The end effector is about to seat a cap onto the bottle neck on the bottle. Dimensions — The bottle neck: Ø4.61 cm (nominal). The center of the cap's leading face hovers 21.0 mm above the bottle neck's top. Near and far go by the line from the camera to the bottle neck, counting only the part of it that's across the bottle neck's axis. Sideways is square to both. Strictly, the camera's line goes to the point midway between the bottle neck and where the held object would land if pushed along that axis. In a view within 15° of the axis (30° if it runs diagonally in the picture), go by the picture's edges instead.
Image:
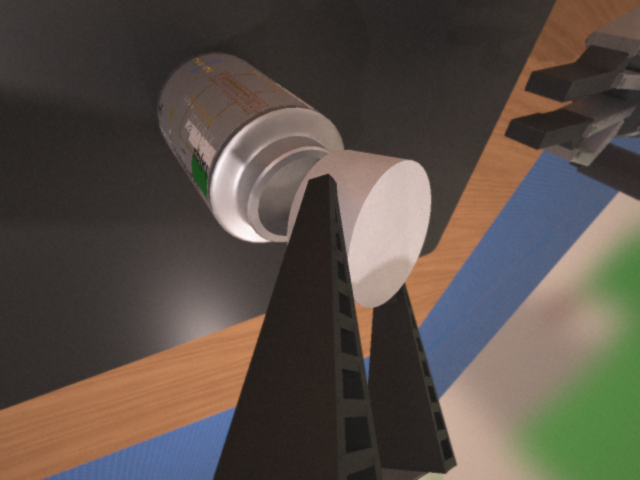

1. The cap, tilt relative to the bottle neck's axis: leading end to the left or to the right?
left
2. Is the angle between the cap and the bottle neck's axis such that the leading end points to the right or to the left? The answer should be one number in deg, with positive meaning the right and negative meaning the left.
-21.0
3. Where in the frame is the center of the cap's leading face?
(335, 218)
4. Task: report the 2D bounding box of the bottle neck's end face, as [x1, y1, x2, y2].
[250, 149, 342, 241]
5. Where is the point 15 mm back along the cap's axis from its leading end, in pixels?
(368, 228)
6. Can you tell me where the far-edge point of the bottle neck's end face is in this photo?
(323, 222)
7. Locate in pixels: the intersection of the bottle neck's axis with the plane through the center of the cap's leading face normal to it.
(327, 227)
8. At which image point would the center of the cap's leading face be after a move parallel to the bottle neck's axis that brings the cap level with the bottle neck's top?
(307, 190)
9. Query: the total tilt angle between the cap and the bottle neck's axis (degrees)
21.1
